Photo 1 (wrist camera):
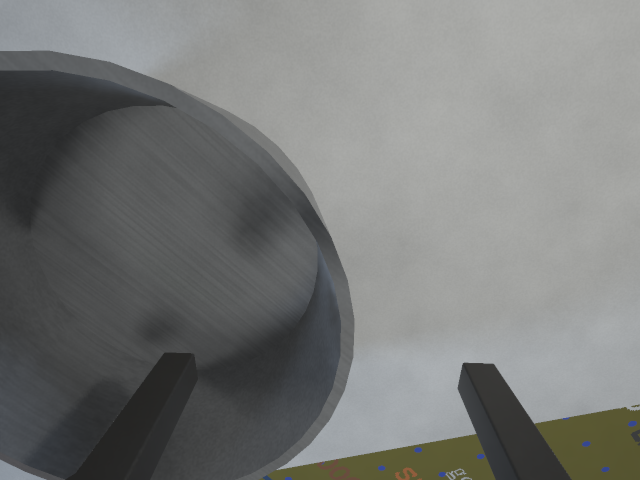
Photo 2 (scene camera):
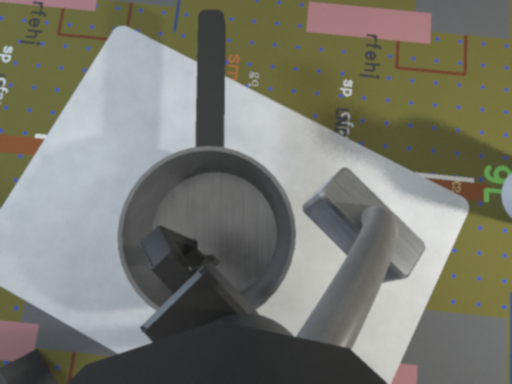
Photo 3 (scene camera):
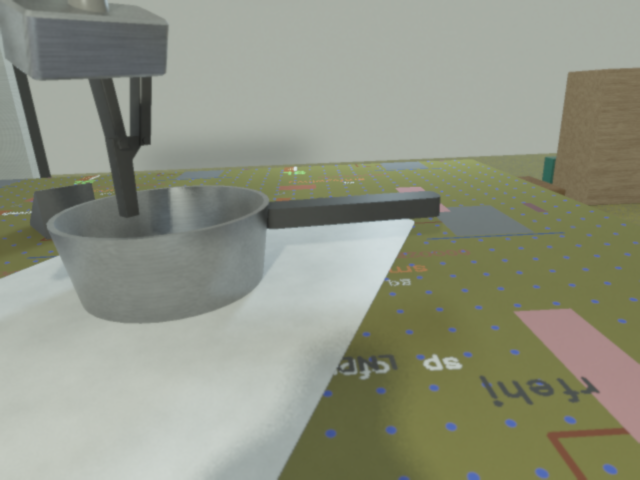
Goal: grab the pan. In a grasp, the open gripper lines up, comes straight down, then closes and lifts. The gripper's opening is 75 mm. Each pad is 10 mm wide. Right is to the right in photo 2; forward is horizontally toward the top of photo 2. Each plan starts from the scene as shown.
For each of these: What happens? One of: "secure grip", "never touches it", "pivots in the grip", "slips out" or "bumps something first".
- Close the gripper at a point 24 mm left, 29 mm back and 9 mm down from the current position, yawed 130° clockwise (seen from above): never touches it
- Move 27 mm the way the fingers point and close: pivots in the grip
